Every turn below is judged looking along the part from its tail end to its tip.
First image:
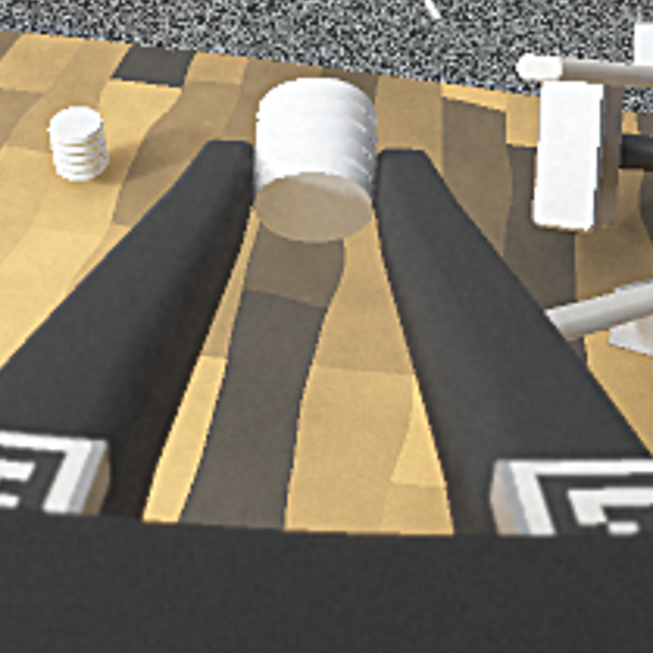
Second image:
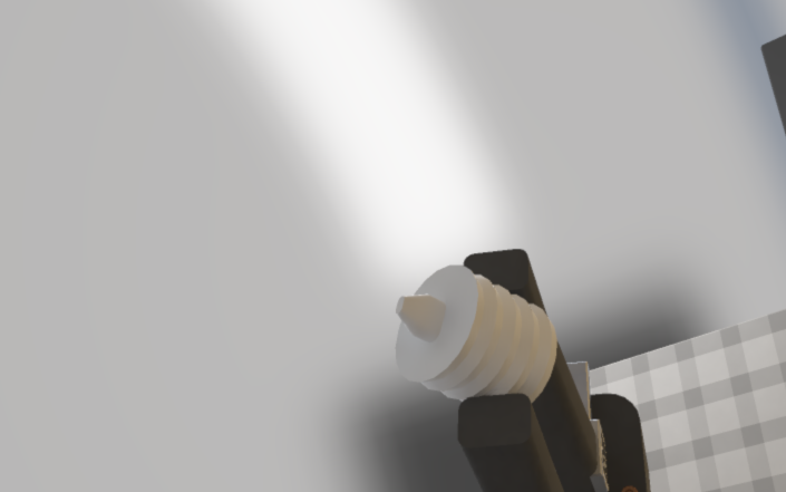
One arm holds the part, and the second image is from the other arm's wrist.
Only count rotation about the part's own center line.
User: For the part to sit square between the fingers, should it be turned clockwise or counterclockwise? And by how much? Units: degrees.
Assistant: clockwise, 17 deg
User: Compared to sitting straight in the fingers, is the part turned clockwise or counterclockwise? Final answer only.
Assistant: counterclockwise
